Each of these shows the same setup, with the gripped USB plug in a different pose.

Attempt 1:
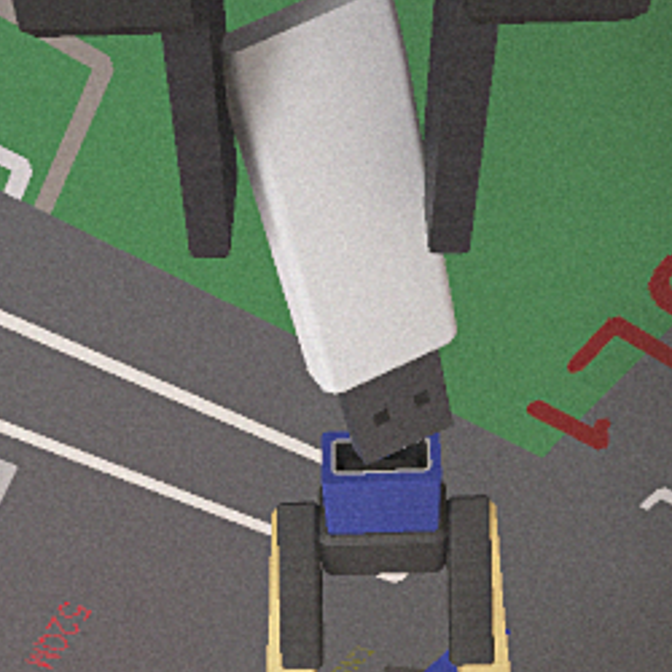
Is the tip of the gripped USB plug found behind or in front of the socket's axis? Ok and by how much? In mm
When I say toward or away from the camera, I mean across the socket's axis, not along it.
4.5 mm in front

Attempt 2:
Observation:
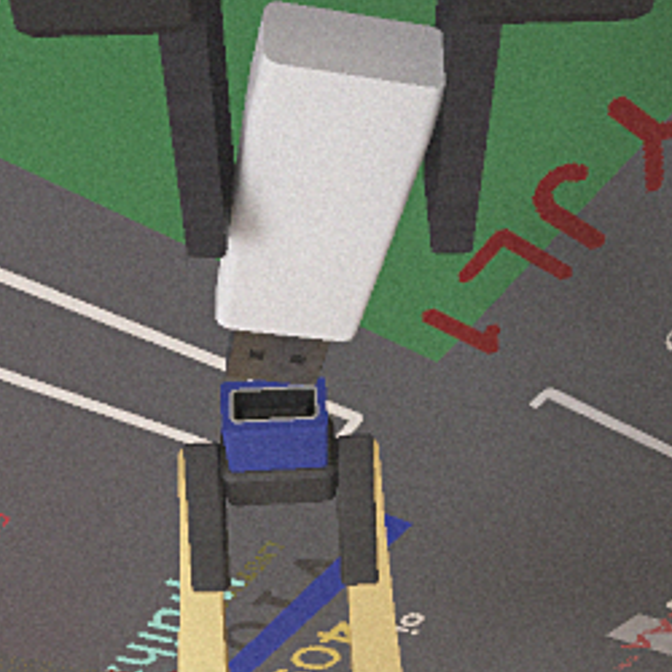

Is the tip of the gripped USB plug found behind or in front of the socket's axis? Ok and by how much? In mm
6.2 mm in front

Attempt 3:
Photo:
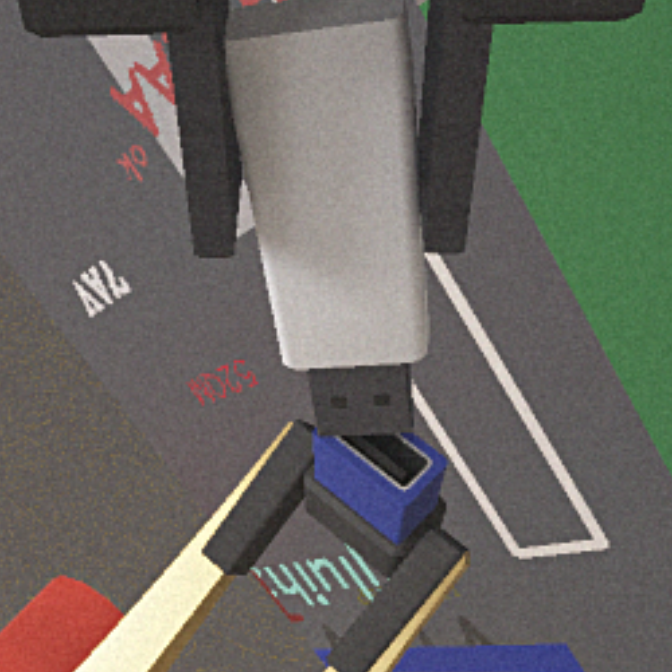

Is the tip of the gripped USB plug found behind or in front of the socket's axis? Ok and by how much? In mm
1.6 mm behind

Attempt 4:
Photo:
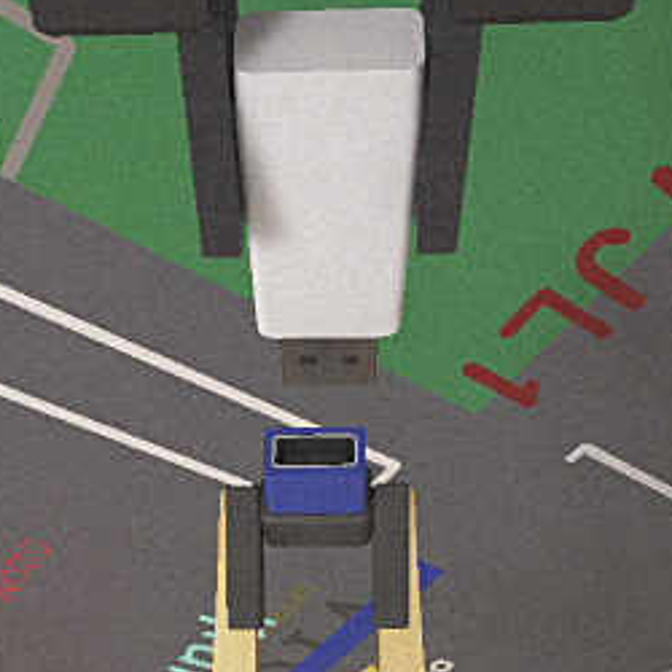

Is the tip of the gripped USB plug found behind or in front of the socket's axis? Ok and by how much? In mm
3.6 mm in front

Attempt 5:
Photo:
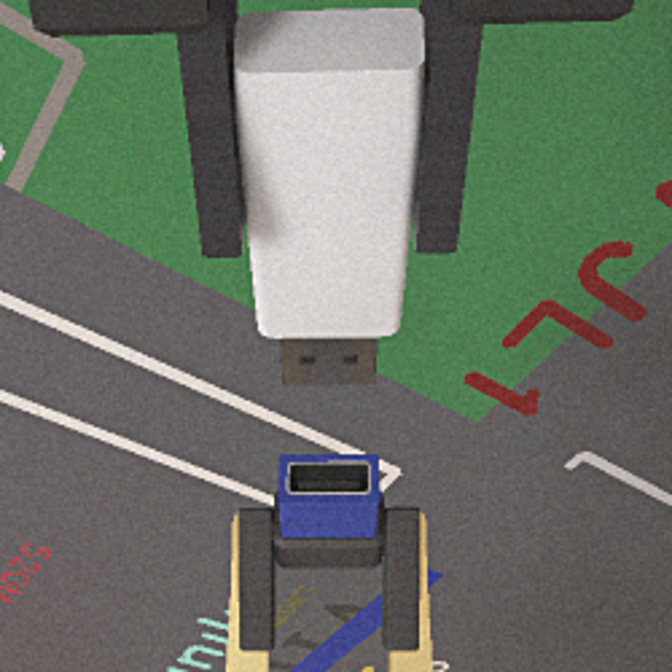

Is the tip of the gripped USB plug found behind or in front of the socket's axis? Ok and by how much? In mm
0.0 mm

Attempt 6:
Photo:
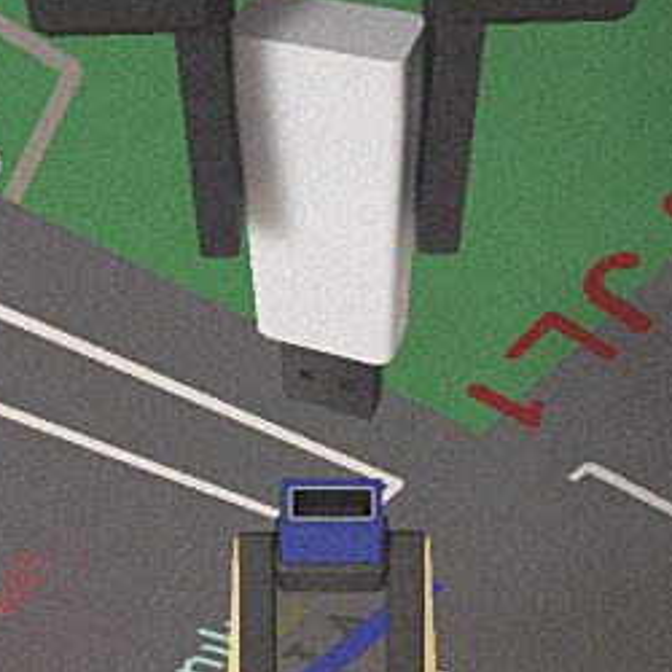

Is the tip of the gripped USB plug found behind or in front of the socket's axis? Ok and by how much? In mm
1.4 mm behind

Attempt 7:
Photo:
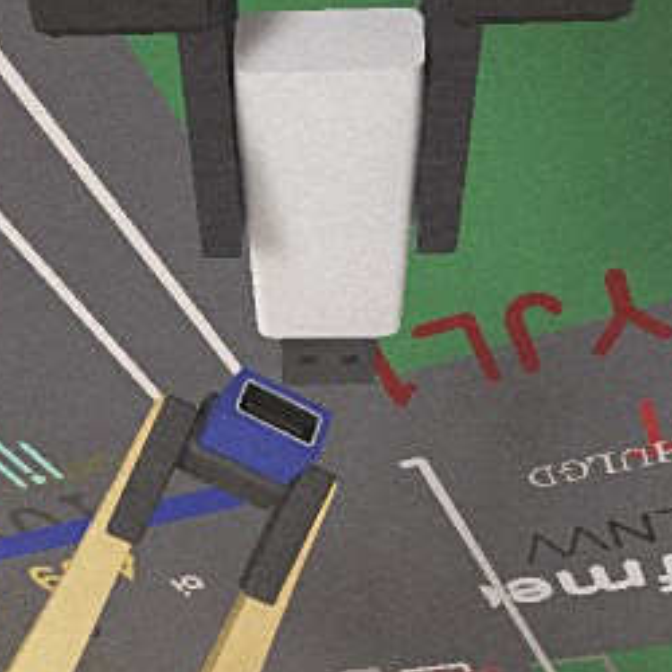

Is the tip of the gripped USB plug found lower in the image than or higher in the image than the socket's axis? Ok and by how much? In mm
2.5 mm lower

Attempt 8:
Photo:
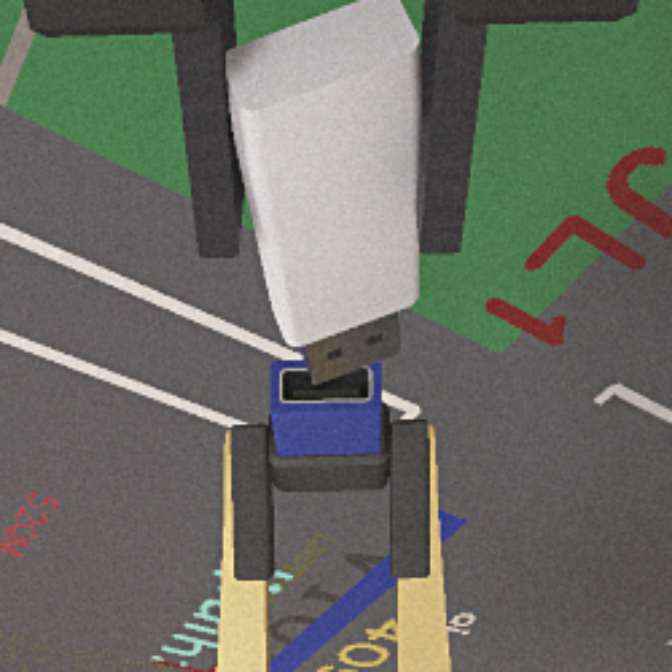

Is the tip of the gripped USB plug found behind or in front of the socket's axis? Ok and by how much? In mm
3.5 mm in front
